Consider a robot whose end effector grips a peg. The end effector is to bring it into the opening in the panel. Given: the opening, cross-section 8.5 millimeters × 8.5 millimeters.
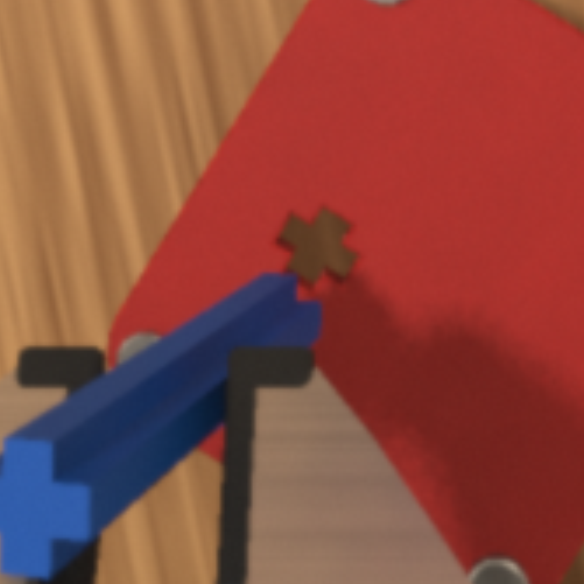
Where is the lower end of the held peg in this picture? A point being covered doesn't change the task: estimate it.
(279, 316)
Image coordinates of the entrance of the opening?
(316, 250)
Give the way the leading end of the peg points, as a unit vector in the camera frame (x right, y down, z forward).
[0.23, 0.08, 0.97]
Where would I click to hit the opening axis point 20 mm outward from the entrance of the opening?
(298, 302)
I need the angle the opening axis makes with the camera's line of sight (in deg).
15
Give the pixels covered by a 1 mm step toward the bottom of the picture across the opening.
9.4
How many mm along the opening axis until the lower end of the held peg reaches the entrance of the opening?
Hard to tell from nearly end-on: about 18 to 38 mm. A side view would help.
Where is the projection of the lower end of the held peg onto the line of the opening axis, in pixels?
(297, 304)
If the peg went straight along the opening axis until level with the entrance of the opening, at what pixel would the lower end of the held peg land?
(300, 261)
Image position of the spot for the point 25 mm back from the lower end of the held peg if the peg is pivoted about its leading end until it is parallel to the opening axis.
(246, 403)
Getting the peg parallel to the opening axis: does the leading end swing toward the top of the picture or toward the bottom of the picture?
up
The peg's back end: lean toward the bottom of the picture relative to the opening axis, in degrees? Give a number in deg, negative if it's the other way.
-5
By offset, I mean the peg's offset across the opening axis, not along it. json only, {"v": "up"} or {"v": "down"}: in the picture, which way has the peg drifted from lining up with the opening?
{"v": "down"}
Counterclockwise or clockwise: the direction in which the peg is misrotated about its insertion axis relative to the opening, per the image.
counterclockwise
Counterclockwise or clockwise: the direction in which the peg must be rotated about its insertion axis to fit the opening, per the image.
clockwise
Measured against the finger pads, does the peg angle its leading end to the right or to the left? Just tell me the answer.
right
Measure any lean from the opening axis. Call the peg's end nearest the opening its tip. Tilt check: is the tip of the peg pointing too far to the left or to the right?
right
